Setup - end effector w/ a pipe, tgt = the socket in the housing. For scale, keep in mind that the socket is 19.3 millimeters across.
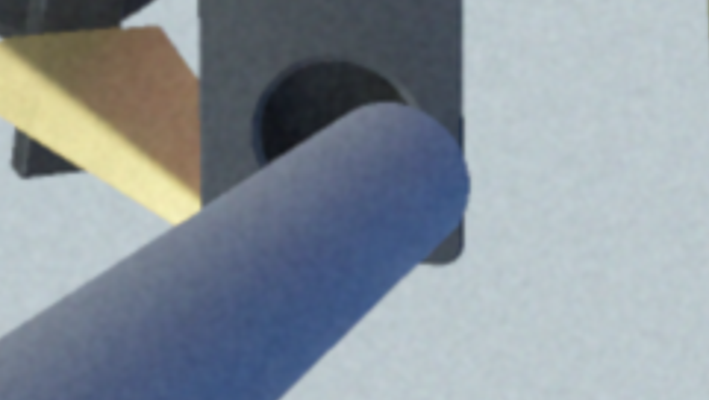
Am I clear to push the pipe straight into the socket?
No. Swing the pipe's back end 19° right, pivoting on its leading end. Shift the pipe 6.5 mm left. Then push it straight in.
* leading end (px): [395, 175]
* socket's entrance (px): [337, 137]
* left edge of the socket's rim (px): [259, 132]
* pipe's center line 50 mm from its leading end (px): [219, 314]
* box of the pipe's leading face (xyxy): [324, 103, 470, 247]

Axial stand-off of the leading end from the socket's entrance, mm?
Can't tell exactly from nearly end-on: about 8 to 31 mm. A side view would settle it.
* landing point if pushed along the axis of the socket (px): [391, 134]
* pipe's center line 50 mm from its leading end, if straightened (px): [410, 334]
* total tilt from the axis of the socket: 19°
